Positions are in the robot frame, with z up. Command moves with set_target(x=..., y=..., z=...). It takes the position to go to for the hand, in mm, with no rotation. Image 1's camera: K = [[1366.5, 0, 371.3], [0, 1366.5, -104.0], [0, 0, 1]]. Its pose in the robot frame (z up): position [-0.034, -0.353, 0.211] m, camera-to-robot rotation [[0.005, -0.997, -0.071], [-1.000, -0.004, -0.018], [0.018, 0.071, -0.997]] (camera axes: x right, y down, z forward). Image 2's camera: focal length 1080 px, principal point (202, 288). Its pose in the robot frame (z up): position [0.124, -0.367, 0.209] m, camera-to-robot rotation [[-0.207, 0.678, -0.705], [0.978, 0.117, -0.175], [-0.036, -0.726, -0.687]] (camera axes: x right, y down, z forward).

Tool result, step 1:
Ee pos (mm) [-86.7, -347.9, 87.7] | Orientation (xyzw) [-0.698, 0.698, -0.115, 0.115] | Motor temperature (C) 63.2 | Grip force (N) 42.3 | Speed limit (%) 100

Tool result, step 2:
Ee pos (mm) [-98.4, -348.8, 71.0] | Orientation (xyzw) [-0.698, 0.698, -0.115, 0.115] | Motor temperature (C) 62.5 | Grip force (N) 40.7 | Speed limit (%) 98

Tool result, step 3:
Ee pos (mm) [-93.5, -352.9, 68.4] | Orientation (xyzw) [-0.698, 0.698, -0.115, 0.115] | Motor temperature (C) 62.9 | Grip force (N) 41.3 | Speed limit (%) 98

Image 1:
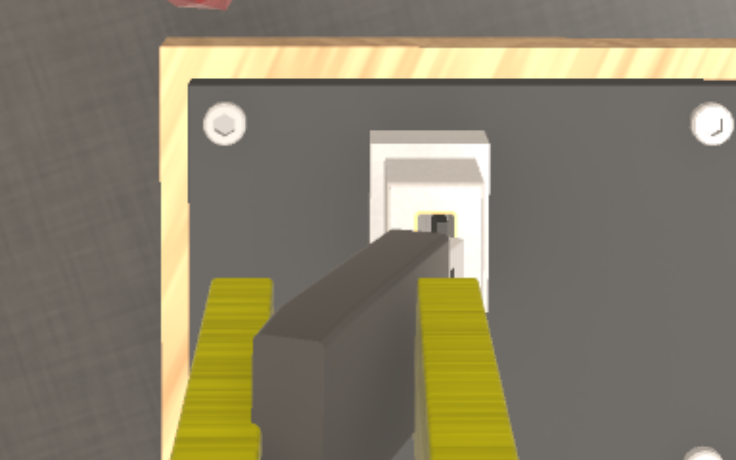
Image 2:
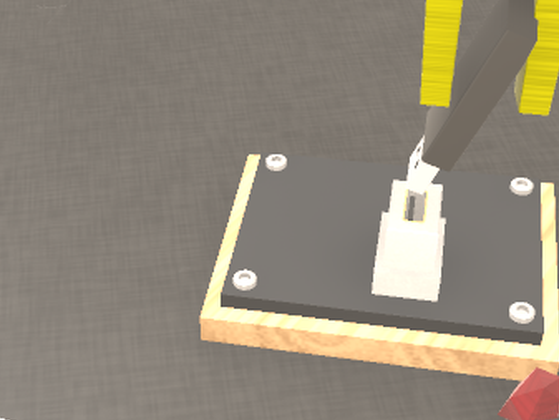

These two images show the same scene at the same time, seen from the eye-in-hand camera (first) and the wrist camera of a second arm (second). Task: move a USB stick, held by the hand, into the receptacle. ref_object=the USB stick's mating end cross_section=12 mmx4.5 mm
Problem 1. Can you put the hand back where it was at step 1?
set_target(x=-86.7, y=-347.9, z=87.7)

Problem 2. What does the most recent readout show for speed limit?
98%

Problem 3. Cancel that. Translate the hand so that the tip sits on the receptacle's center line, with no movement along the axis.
set_target(x=-93.5, y=-352.1, z=68.4)
